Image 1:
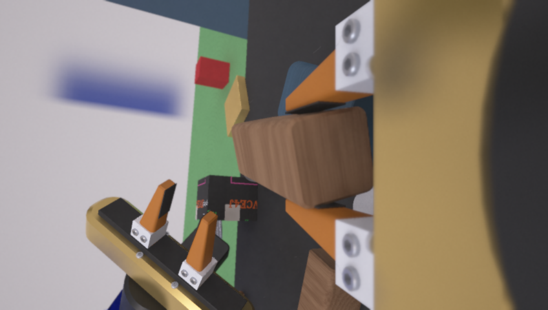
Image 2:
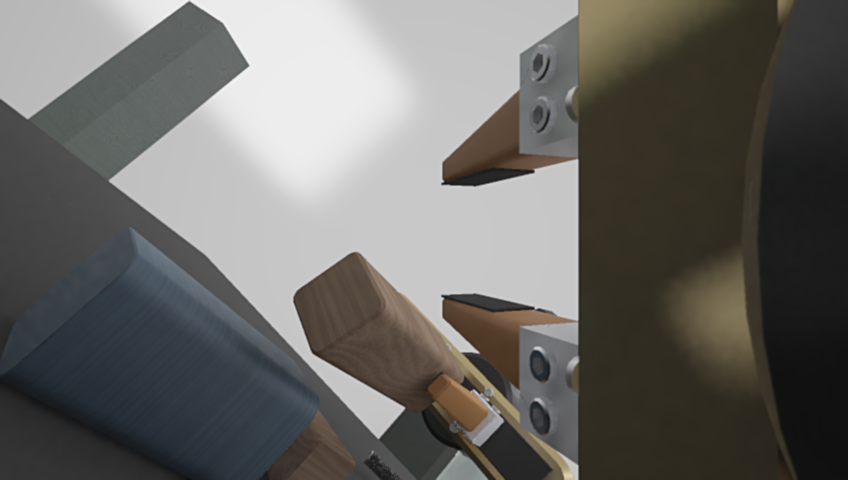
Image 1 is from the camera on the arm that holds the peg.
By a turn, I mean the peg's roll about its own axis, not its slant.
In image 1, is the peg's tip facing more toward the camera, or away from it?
away

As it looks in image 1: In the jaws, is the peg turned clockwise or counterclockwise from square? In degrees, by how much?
counterclockwise, 12 degrees

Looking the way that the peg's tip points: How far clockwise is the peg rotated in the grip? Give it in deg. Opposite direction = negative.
-12
